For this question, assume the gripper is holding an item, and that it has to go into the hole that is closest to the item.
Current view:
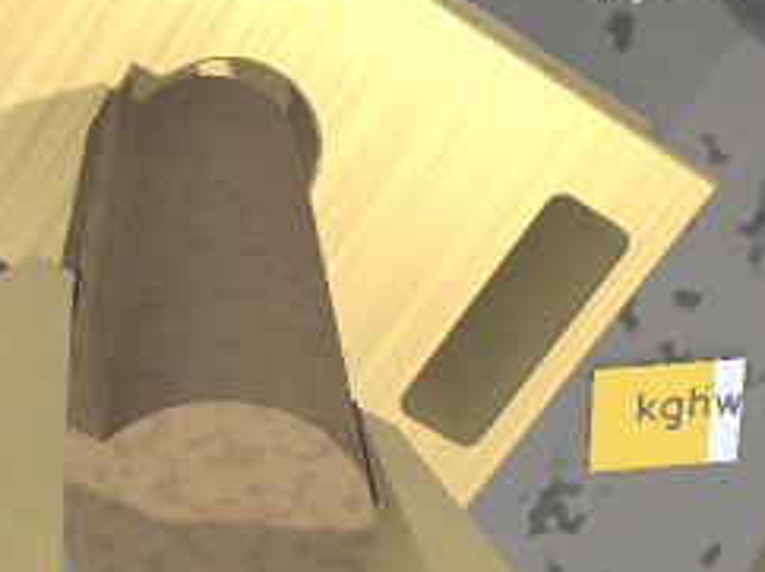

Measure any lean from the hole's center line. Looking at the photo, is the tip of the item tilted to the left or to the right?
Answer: To the right.
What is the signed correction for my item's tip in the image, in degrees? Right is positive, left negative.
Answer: -5°
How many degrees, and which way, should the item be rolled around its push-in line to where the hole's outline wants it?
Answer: 4° clockwise.
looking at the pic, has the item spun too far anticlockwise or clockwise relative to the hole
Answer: anticlockwise
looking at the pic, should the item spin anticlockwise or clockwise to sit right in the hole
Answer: clockwise
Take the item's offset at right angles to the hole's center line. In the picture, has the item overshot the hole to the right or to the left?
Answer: It has overshot to the left.
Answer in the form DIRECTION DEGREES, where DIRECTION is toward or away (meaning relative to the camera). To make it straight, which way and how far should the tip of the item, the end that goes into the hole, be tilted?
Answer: away 4
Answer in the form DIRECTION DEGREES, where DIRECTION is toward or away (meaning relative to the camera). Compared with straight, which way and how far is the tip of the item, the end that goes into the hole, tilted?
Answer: toward 4
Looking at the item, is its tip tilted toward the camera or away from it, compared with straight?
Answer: toward
